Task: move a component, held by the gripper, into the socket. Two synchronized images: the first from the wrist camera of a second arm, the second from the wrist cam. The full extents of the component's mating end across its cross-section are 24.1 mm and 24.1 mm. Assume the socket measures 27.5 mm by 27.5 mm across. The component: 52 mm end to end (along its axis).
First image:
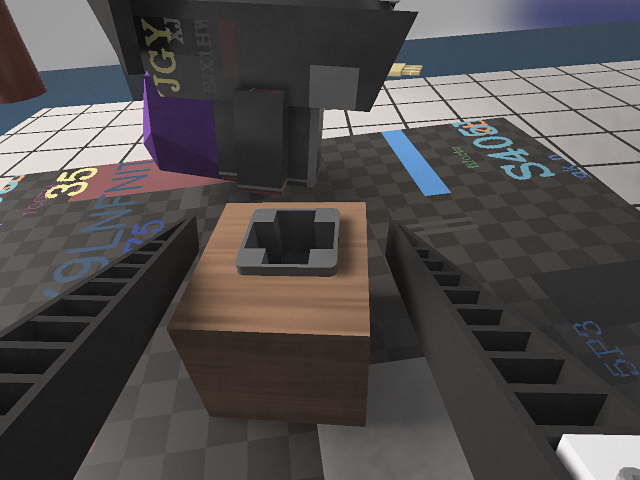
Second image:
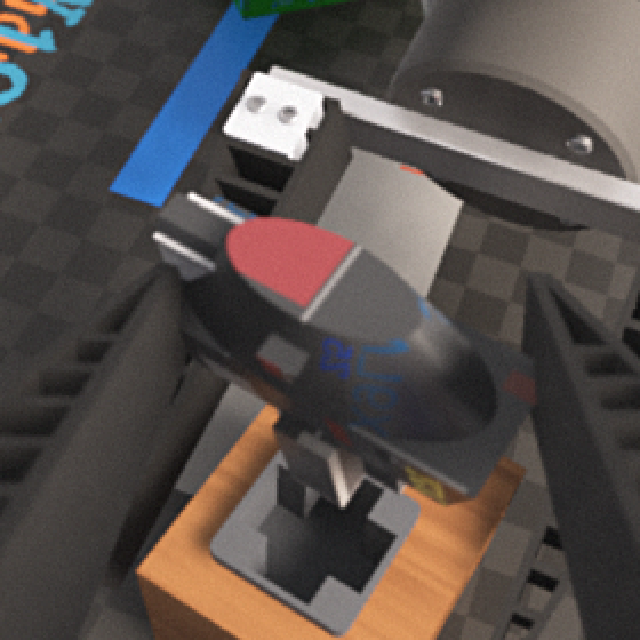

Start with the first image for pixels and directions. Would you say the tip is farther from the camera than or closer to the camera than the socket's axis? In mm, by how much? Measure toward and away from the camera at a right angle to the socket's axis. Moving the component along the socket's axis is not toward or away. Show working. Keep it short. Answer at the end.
The first image: tip at (271, 176), socket at (290, 234)
The second image: tip at (357, 438), socket at (317, 527)
Let g be the gap along the axis, d the offset away from the first image's camera, and s the offset to the right in the first image
s ≈ -3.2 mm
In the first image it looks 15.7 mm out along the axis: 0.8 g + 0.61 d + 0.01 s = 15.7
In the second image it looks 15.7 mm out along the axis: 0.38 g - 0.9 d + 0.2 s = 15.7
Solving: g = 25.3 mm, d = -7.5 mm
Final answer: 7.5 mm closer
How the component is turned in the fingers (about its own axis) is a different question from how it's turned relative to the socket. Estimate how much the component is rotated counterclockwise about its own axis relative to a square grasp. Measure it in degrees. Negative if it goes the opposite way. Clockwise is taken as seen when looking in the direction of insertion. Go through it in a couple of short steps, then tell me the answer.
Across its tip, its midline runs from (228, 172) to (315, 180)
Square in the fingers, that would run from (227, 181) to (311, 171)
So it's rolled about 32° clockwise
Final answer: -32
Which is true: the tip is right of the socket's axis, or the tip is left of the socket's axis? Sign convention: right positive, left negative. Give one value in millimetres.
-3.2
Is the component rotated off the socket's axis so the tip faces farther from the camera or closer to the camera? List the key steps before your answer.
If it were straight, the component would be seen about 62° from end-on
It's seen about 69° from end-on
Its rear end leans 69 - 62 = 7° farther from the camera, so its tip points closer to the camera
Final answer: closer
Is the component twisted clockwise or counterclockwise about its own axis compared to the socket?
clockwise
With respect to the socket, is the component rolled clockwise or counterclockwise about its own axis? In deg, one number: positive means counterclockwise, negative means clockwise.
-2
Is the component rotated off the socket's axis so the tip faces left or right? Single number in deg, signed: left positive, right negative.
8
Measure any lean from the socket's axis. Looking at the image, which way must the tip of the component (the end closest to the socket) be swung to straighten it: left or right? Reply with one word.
right
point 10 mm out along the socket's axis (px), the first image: (287, 208)
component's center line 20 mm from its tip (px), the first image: (270, 93)
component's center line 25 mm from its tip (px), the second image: (342, 372)
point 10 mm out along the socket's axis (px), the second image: (320, 505)
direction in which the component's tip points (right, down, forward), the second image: [0.05, 0.48, 0.88]
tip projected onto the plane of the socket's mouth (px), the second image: (346, 498)
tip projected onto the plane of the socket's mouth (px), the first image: (282, 250)
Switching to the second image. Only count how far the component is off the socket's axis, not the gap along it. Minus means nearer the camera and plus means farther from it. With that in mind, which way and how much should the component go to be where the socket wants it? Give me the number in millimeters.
-6.6 mm
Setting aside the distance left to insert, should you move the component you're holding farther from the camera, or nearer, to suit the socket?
Nearer
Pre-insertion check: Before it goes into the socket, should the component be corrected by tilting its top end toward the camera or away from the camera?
Its top end should be tilted 6° away from the camera.
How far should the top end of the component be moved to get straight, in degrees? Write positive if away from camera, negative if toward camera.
+6°
